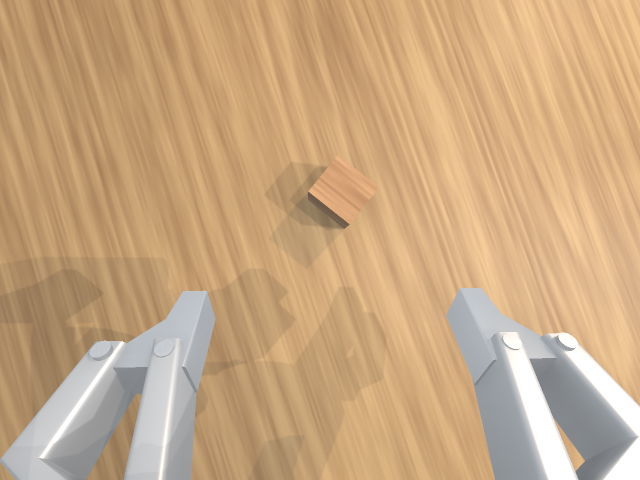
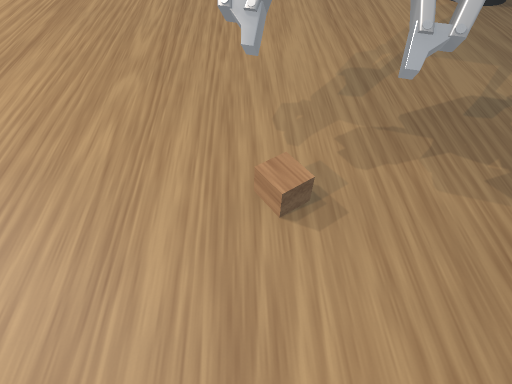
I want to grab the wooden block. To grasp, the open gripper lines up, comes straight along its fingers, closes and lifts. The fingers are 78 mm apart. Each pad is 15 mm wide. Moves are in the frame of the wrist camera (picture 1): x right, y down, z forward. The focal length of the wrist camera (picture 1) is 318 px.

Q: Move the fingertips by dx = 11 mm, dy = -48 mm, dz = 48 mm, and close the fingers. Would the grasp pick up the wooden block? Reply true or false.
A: true

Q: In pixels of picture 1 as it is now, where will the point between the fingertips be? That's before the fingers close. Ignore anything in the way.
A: [352, 183]

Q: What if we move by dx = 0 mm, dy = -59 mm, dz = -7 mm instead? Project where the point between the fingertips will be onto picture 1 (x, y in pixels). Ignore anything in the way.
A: [335, 111]

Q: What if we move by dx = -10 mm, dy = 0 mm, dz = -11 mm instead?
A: [303, 311]

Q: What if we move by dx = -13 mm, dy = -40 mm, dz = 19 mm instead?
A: [297, 189]

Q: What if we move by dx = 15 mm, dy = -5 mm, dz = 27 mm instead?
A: [366, 278]
